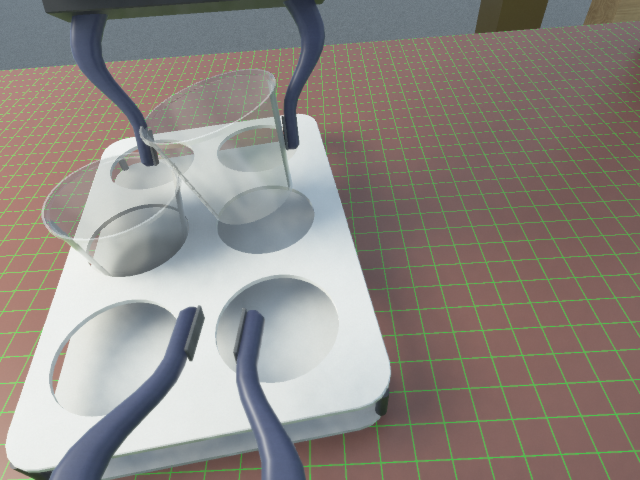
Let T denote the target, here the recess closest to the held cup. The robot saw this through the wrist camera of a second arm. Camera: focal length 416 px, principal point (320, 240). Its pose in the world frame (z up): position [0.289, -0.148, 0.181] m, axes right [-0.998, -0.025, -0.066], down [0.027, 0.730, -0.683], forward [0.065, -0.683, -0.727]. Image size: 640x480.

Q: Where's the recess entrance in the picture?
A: (265, 216)
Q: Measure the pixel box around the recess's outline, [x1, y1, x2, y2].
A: [216, 185, 314, 253]
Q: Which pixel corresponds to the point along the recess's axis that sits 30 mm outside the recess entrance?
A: (255, 173)
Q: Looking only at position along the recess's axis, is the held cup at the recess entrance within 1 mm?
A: no
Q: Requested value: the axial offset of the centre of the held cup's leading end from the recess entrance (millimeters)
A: 13.6
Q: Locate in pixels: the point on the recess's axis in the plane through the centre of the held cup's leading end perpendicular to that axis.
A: (261, 198)
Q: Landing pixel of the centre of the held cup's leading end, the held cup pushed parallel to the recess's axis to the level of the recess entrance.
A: (256, 214)
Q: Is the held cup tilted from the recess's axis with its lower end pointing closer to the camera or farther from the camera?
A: closer
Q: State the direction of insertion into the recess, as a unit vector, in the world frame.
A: [0.00, 0.00, -1.00]
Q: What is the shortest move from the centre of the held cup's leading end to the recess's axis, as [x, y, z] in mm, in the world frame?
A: [-5.2, 2.6, 0.0]
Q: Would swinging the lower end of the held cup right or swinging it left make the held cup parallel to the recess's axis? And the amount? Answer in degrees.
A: 10.6 deg left
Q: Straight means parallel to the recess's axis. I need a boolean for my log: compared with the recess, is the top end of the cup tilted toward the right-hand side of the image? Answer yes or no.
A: no
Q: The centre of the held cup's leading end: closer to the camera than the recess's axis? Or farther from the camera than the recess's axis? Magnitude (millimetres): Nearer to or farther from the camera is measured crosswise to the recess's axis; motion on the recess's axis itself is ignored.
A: 3.9 mm farther
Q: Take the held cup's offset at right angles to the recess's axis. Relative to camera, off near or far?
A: Far
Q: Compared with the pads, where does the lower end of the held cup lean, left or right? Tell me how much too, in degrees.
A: 14.3 deg right
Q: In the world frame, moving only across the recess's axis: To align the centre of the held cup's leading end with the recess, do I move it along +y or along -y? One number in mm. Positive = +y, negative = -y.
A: 2.6
